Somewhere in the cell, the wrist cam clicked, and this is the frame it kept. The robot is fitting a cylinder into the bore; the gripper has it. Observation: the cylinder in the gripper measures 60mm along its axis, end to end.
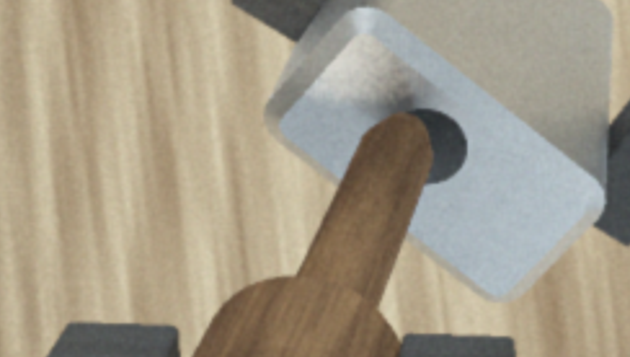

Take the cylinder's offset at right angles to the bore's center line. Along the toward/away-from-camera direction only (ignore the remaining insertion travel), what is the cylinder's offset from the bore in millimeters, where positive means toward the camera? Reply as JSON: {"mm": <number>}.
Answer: {"mm": 2.0}

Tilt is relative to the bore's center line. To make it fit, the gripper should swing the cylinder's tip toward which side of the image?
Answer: Left

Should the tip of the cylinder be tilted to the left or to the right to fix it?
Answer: The tip should be tilted to the left.

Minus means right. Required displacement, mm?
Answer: -2.6 mm

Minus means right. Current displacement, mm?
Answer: 2.6 mm
